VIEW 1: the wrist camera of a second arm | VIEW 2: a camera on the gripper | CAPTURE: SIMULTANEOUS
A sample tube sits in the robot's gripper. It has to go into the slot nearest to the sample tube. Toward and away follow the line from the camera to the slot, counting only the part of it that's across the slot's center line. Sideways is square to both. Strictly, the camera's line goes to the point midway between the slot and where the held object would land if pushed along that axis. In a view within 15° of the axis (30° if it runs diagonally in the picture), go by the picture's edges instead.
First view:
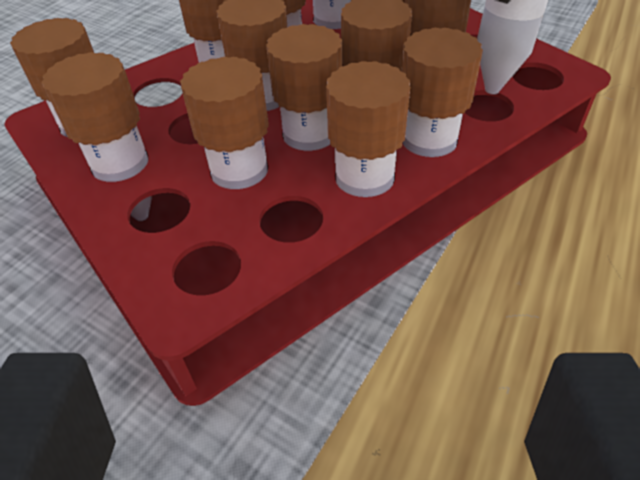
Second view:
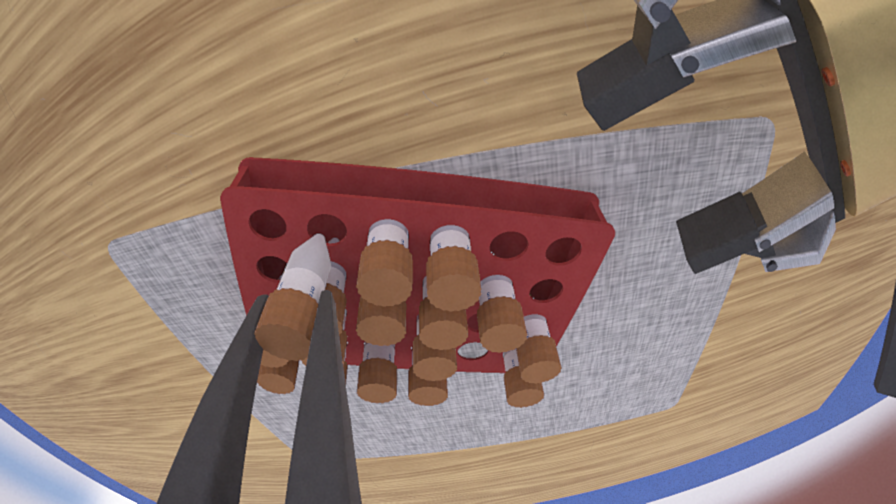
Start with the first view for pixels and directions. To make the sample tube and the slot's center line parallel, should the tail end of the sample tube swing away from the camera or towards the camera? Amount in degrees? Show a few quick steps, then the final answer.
If it were straight, the sample tube would be seen about 58° from end-on
It's seen about 61° from end-on
Its tail end leans 61 - 58 = 3° away from the camera, so its tip points towards the camera
Answer: Towards, 3°
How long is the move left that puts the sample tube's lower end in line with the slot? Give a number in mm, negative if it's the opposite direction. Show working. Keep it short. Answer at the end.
Tip at [491, 90], slot at [486, 105]
Gap along the axis ≈ 3.7 mm
Pushed straight in, it lands at [489, 101]
Its miss has a component of 1.8 px right
Scale that way ≈ 3.47 px/mm
Offset = 1.8 / 3.47 = 0.5 mm
Answer: 0.5
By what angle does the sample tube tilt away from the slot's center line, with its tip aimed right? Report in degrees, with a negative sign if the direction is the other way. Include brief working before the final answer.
Tip at [491, 90]
20 mm back along its center line: [510, 23]
If it were straight, that would be at [507, 25]
The difference has a component of 2.2 px right
At about 3.9 px/mm, that's 2.2 / 3.9 = 0.6 mm
Its tail end leans asin(0.6 / 20) = 2° that way, so its tip points left
Answer: -2
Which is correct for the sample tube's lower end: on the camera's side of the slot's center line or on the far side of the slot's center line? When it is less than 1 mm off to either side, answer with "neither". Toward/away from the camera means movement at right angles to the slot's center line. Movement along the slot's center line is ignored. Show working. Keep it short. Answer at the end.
The first view: tip at [491, 90], slot at [486, 105]
The second view: tip at [319, 237], slot at [326, 230]
Let g be the gap along the axis, d the offset away from the first view's camera, and s the offset to the right in the first view
s ≈ 0.5 mm
In the first view it looks 4.3 mm out along the axis: 0.83 g + 0.56 d = 4.3
In the second view it looks -2.0 mm across the axis (right is positive): -0.7 d - 0.71 s = -2.0
Solving: g = 3.6 mm, d = 2.4 mm
Answer: Far side
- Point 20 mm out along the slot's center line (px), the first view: [501, 42]
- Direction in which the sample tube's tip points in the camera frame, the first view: [-0.01, 0.70, 0.72]
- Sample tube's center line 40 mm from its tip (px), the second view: [291, 319]
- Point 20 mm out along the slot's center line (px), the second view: [317, 266]
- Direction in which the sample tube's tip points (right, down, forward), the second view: [0.02, -0.67, 0.75]
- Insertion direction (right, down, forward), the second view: [-0.05, -0.66, 0.75]
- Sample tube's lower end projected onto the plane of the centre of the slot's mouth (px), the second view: [321, 231]
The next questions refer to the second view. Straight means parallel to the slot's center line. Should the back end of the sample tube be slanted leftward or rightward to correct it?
It should be slanted rightward.
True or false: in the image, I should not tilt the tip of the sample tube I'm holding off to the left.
False
